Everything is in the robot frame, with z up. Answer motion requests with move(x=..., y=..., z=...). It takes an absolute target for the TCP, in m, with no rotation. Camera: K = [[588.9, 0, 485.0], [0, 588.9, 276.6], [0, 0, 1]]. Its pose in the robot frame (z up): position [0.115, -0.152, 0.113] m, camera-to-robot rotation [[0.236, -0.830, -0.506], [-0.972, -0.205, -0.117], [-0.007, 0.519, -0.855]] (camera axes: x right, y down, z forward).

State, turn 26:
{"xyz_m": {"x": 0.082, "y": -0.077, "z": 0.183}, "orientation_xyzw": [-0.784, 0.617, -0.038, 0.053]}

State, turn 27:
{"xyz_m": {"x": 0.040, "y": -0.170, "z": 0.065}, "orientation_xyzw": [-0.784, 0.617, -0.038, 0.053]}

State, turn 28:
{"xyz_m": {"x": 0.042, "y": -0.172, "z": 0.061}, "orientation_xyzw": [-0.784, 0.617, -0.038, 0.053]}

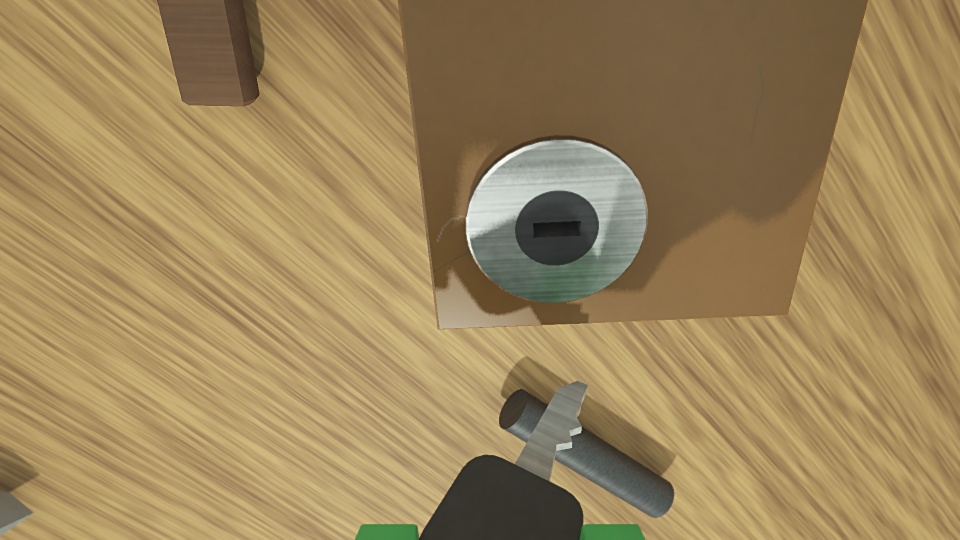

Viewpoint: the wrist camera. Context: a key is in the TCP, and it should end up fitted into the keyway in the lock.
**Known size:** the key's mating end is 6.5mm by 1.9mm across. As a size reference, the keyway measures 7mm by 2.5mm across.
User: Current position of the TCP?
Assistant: {"x": 0.042, "y": -0.172, "z": 0.061}
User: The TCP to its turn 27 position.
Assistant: move(x=0.040, y=-0.170, z=0.065)
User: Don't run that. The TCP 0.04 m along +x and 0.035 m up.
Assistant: move(x=0.082, y=-0.172, z=0.096)
